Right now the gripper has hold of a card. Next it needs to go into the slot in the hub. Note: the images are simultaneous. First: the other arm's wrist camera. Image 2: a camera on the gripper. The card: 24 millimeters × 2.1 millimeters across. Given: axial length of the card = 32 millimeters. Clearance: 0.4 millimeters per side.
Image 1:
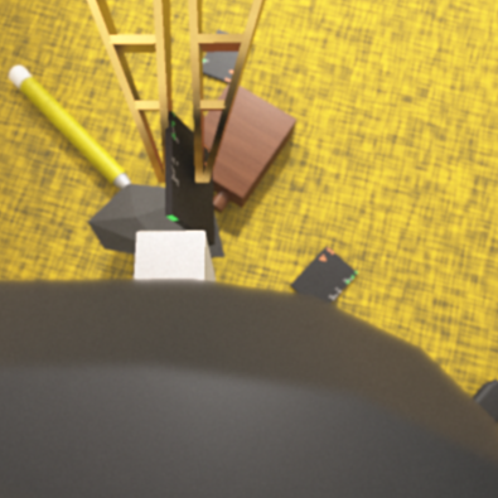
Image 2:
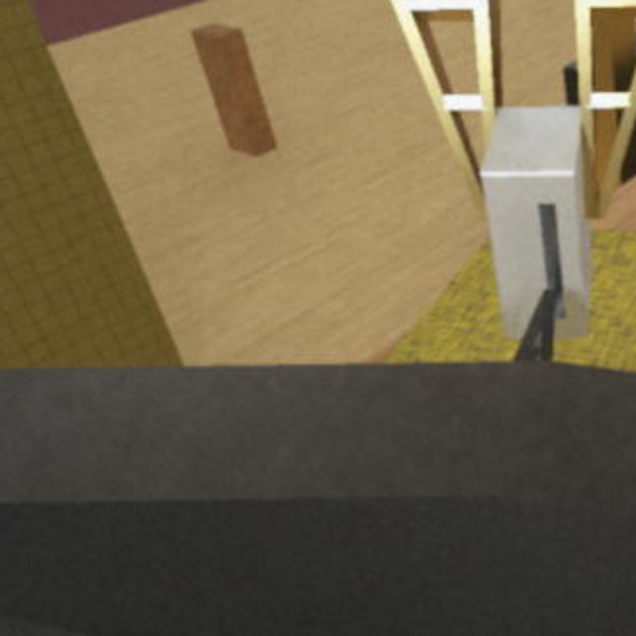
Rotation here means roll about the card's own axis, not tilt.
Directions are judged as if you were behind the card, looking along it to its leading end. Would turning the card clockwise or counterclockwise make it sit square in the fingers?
Counterclockwise
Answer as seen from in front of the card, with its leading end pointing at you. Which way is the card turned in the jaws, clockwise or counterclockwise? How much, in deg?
24° counterclockwise
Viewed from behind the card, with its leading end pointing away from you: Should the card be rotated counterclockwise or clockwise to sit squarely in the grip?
Counterclockwise
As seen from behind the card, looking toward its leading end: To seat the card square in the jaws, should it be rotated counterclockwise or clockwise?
Counterclockwise
